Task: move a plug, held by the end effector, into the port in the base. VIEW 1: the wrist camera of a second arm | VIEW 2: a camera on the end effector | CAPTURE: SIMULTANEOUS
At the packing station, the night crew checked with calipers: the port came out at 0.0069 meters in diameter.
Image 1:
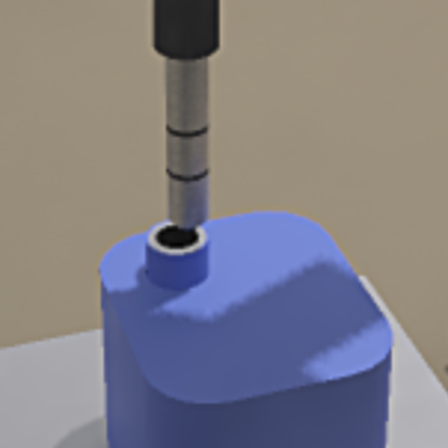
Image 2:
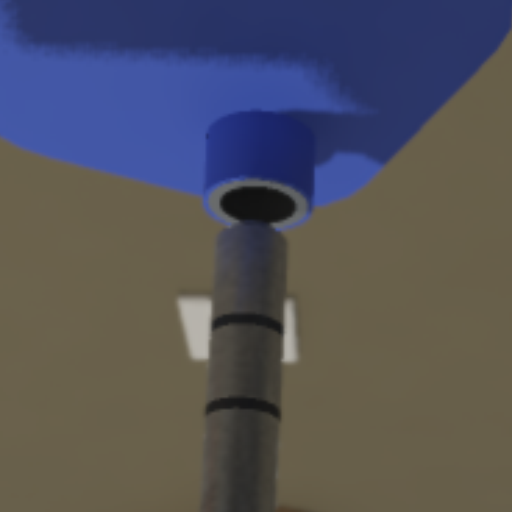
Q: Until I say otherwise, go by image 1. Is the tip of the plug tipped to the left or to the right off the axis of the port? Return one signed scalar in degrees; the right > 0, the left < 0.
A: 0
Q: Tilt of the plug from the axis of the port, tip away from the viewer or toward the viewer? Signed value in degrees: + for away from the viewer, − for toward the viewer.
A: 0
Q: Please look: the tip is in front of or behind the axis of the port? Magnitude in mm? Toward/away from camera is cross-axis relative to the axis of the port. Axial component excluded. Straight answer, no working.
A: in front, 1.8 mm
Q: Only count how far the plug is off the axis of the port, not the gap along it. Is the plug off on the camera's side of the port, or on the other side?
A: the camera's side
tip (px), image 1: (188, 221)
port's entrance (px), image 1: (177, 237)
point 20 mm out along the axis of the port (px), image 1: (175, 124)
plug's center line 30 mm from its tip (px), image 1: (186, 45)
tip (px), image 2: (252, 232)
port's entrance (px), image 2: (258, 204)
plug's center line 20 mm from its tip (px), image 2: (240, 450)
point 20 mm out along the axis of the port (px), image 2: (246, 415)
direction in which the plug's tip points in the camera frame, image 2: [0.03, -0.97, 0.24]
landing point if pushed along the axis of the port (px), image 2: (254, 190)
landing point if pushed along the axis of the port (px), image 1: (188, 243)
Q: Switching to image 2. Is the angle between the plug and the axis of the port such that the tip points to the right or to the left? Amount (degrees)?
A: 0 deg
